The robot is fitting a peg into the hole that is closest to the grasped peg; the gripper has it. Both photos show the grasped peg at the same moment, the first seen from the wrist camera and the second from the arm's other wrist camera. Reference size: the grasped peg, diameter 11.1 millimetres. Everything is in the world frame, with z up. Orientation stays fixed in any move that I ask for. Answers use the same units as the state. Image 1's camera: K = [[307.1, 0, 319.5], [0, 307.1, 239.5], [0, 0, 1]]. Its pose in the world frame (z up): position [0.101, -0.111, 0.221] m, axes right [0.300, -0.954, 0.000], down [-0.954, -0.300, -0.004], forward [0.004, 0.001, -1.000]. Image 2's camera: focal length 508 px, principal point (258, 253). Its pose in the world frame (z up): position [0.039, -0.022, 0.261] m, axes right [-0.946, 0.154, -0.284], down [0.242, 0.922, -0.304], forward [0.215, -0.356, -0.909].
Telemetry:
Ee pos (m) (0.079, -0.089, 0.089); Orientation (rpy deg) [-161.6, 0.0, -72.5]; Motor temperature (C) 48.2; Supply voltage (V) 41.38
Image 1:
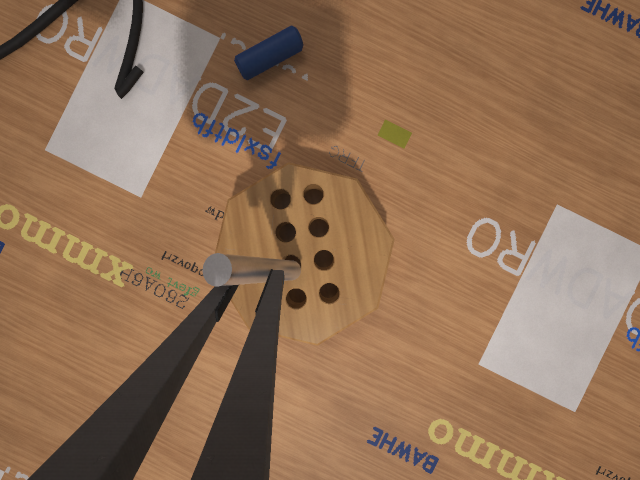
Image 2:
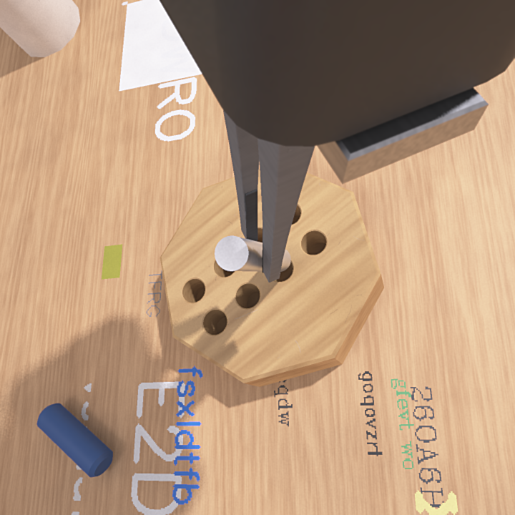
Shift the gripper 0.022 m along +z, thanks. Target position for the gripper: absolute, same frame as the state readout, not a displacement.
(0.079, -0.089, 0.111)

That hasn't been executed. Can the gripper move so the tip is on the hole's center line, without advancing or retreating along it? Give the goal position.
(0.081, -0.087, 0.089)
